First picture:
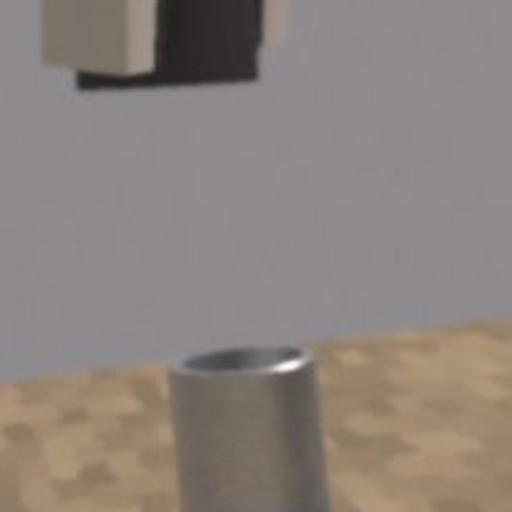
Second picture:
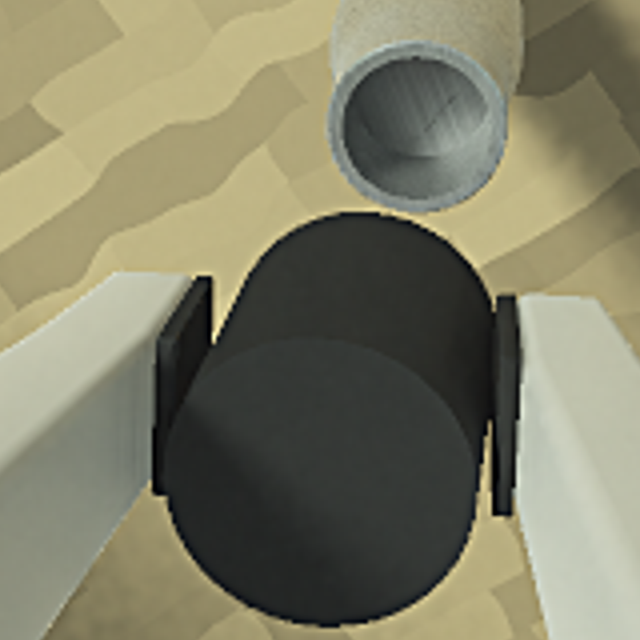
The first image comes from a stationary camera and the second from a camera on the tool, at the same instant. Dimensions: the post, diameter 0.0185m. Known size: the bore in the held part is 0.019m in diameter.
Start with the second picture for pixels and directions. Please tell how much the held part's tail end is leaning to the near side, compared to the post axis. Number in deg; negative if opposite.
1
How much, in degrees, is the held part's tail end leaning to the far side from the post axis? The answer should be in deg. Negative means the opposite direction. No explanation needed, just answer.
-1
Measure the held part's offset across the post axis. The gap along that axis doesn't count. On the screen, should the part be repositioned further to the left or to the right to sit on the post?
It should be repositioned further to the right.
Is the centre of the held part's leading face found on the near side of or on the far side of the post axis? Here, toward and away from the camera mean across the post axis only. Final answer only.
far side
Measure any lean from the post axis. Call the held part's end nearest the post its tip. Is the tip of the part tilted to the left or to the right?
The tip is tilted to the right.
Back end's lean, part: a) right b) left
b
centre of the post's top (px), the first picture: x=241, y=359
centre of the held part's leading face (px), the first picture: x=168, y=85
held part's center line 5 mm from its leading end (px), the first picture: x=166, y=45
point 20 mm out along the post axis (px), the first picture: x=225, y=197
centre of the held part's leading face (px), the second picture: x=366, y=336
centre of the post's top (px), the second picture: x=416, y=129
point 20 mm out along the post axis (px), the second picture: x=408, y=194
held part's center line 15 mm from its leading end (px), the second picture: x=342, y=410
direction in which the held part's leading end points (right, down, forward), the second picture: [0.12, -0.27, 0.96]
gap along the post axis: 33.9 mm
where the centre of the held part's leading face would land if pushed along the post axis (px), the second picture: x=386, y=203
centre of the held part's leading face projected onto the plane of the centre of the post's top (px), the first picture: x=194, y=355
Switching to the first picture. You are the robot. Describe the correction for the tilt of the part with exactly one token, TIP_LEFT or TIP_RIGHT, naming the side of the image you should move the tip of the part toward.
TIP_RIGHT
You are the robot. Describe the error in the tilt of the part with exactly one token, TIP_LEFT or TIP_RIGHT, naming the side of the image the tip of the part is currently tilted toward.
TIP_LEFT
